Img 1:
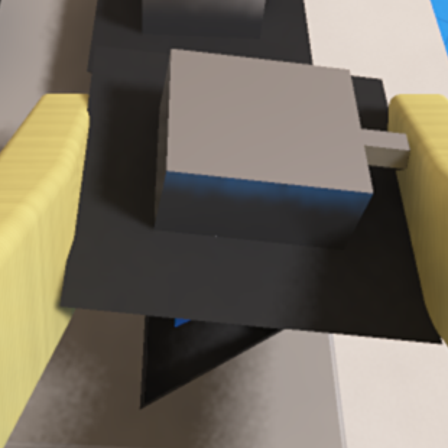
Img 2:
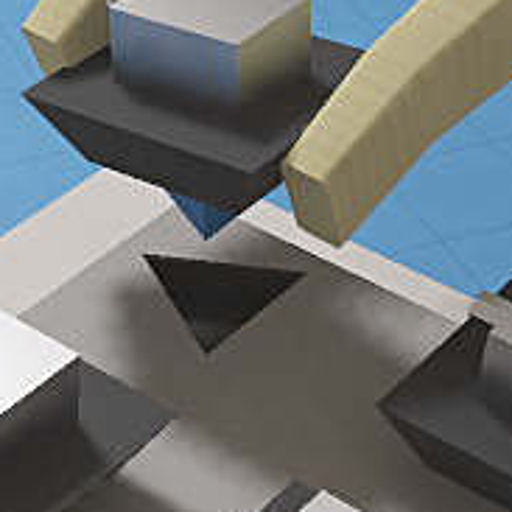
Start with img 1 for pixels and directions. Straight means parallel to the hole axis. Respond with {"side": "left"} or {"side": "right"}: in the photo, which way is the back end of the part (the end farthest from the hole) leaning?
{"side": "right"}
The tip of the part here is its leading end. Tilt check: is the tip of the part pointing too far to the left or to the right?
left
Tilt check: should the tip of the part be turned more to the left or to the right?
right
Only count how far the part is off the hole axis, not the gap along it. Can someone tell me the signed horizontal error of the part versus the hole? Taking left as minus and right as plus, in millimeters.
+2 mm
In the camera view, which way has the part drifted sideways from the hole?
To the right
